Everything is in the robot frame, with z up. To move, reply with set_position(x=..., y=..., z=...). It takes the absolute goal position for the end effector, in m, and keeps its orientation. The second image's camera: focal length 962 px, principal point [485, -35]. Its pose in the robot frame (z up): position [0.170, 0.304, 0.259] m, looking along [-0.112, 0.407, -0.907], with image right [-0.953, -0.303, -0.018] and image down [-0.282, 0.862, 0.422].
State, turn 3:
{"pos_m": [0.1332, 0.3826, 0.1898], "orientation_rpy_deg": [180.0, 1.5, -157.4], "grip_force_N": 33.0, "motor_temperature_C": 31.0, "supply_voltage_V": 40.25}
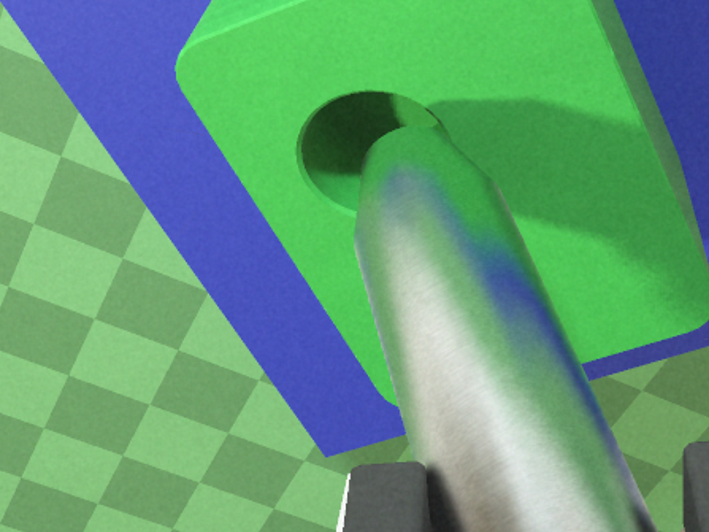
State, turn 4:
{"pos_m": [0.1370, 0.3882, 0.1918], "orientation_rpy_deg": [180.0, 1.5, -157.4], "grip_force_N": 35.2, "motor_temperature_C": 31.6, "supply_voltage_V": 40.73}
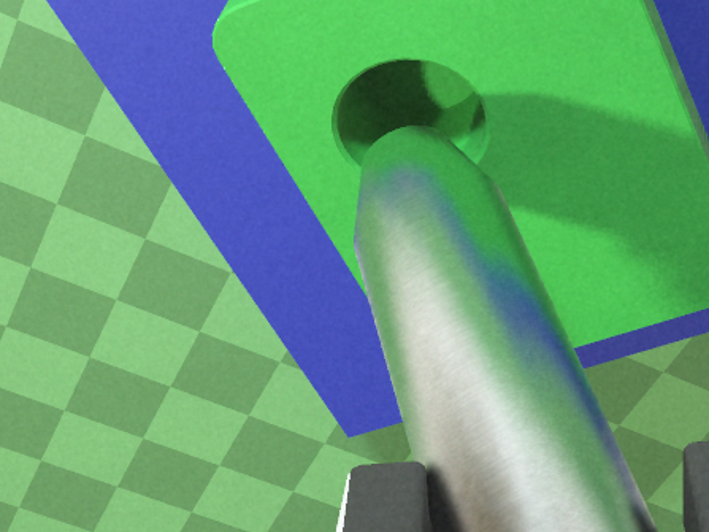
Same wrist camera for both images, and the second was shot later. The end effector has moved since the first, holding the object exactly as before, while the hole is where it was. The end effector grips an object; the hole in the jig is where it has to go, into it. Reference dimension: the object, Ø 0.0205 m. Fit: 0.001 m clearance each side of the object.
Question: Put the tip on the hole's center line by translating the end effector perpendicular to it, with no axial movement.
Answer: set_position(x=0.1369, y=0.3890, z=0.1918)
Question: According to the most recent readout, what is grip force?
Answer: 35.2 N
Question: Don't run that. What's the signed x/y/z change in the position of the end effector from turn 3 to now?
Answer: [0.0038, 0.0056, 0.0020]
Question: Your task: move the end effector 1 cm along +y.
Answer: set_position(x=0.1370, y=0.3982, z=0.1918)
